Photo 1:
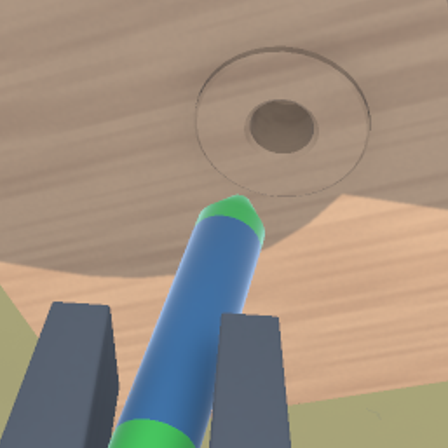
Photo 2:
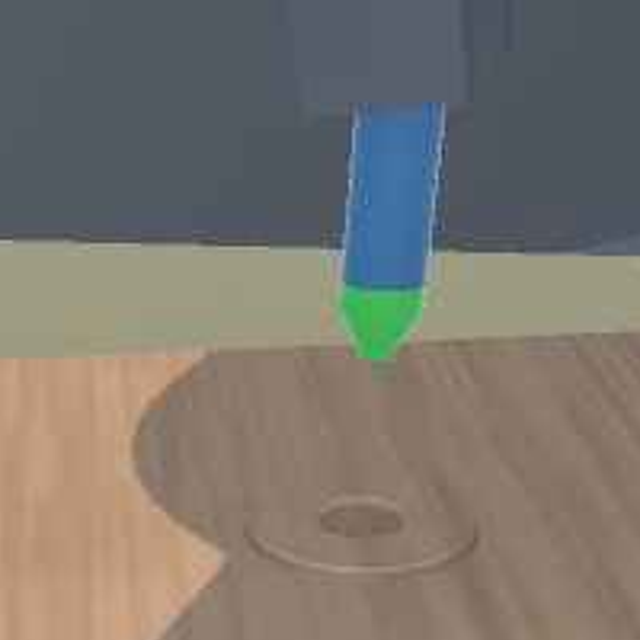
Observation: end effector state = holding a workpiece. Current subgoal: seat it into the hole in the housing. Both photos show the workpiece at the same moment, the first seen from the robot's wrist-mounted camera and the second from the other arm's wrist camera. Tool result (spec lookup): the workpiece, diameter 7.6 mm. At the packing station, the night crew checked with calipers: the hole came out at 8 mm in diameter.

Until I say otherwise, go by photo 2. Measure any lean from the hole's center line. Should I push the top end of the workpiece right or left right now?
Left
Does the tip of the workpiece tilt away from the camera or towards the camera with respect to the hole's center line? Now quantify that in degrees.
Towards, 6 degrees
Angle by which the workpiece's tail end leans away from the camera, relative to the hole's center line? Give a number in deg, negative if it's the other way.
6
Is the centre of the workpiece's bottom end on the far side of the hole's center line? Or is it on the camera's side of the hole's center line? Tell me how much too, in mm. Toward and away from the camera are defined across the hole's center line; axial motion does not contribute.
Far side, 3.7 mm
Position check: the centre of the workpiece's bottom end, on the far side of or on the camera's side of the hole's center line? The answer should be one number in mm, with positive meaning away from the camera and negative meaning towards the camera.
3.7
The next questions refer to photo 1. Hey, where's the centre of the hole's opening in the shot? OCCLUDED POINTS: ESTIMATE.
(281, 130)
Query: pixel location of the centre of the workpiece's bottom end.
(239, 203)
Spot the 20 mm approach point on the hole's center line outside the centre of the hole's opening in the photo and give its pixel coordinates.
(268, 238)
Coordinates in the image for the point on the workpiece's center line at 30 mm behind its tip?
(169, 406)
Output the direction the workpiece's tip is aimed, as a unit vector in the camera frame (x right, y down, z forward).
[0.18, -0.65, 0.73]
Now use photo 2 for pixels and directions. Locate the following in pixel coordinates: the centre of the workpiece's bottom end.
(375, 358)
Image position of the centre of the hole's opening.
(361, 516)
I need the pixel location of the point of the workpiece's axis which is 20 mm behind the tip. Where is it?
(398, 129)
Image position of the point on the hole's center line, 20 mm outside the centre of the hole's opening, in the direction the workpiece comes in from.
(371, 311)
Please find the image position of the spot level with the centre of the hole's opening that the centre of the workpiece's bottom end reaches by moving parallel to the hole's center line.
(367, 500)
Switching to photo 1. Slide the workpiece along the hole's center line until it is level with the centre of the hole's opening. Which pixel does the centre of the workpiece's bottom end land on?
(251, 129)
